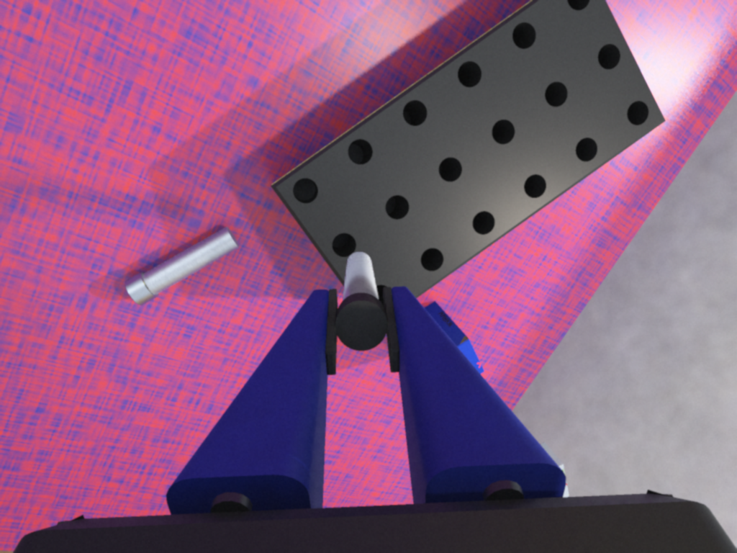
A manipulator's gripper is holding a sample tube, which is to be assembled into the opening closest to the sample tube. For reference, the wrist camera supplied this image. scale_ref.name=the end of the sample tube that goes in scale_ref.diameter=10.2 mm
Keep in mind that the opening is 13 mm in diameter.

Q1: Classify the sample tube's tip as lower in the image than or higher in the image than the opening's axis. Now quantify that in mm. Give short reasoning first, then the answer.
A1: Leading end at [359, 263], opening at [344, 245]
Gap along the axis ≈ 71.6 mm
Pushed straight in, it lands at [343, 242]
Its miss has a component of 2.7 px up in the image
Scale that way ≈ 1.86 px/mm
Offset = 2.7 / 1.86 = 1.5 mm
So: Higher, 1.5 mm

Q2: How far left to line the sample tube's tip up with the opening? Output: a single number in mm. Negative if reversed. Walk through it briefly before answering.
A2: Leading end at [359, 263], opening at [344, 245]
Gap along the axis ≈ 71.6 mm
Pushed straight in, it lands at [343, 242]
Its miss has a component of 1.1 px left
Scale that way ≈ 1.86 px/mm
Offset = 1.1 / 1.86 = 0.6 mm
So: -0.6

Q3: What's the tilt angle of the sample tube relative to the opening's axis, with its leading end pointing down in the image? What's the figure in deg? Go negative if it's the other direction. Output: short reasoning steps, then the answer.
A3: Leading end at [359, 263]
50 mm back along its center line: [360, 290]
If it were straight, that would be at [378, 290]
The difference has a component of 0.3 px down in the image
At about 3.21 px/mm, that's 0.3 / 3.21 = 0.1 mm
Its tail end leans asin(0.1 / 50) = 0° that way
So: 0

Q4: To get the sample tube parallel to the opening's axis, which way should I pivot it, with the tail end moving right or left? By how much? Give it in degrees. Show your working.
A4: Leading end at [359, 263]
50 mm back along its center line: [360, 290]
If it were straight, that would be at [378, 290]
The difference has a component of 18.6 px left
At about 3.25 px/mm, that's 18.6 / 3.25 = 5.7 mm
Its tail end leans asin(5.7 / 50) = 7° that way, so its leading end points right
So: Right, 7°

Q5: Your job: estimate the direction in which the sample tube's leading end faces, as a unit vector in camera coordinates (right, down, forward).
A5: [-0.02, -0.19, 0.98]

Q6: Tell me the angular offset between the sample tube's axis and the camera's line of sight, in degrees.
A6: 9°
